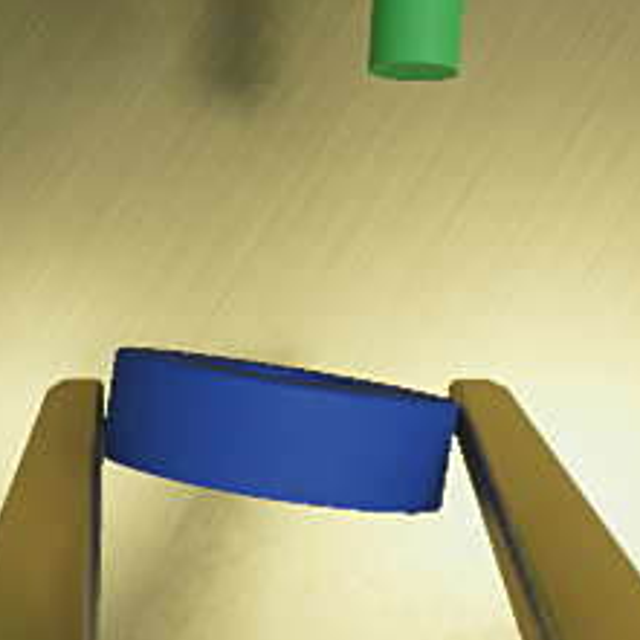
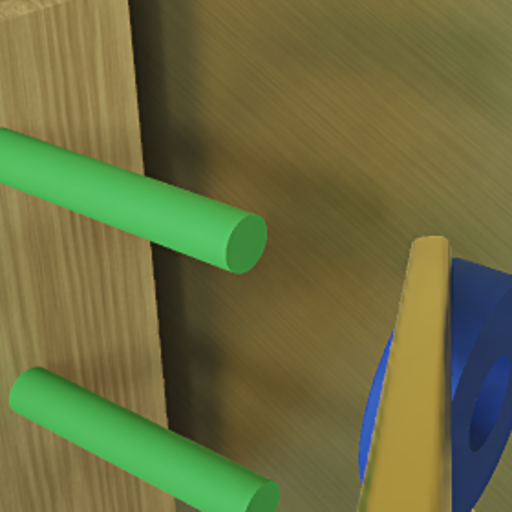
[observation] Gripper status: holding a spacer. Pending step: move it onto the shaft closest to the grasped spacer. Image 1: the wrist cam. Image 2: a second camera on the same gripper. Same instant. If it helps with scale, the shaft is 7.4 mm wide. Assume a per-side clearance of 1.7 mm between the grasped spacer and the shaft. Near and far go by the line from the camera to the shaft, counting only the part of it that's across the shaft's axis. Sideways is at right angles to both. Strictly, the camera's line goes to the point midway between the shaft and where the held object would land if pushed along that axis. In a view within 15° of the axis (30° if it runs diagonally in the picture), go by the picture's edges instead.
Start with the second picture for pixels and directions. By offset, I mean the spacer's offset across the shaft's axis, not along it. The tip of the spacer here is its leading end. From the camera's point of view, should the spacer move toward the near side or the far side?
Toward the near side.
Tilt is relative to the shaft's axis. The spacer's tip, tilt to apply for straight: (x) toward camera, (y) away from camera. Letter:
y
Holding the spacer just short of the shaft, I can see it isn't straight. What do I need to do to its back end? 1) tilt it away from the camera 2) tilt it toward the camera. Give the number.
2
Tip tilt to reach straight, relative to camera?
7° away from the camera.
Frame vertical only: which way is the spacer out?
Toward the bottom
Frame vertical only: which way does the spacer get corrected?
Toward the top
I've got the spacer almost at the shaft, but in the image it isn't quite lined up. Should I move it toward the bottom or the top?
top
